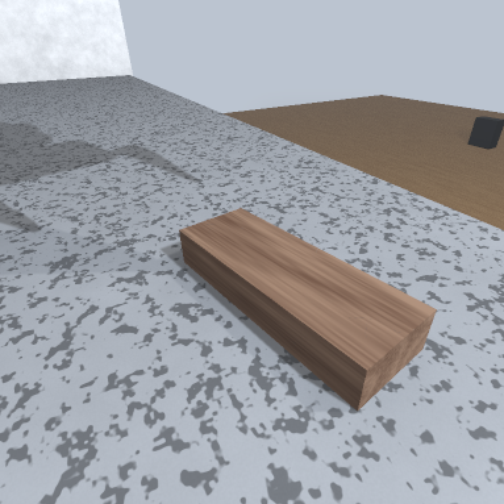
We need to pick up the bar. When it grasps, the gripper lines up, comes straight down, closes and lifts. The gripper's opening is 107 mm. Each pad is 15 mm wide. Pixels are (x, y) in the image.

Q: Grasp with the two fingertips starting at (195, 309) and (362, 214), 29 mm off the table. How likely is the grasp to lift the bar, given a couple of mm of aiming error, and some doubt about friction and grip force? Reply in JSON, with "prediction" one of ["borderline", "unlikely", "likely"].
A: {"prediction": "unlikely"}
